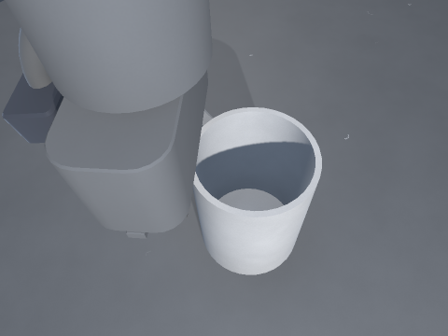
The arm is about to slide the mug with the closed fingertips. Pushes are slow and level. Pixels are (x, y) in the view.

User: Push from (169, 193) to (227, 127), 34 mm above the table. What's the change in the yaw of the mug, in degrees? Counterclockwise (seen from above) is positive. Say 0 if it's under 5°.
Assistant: -35
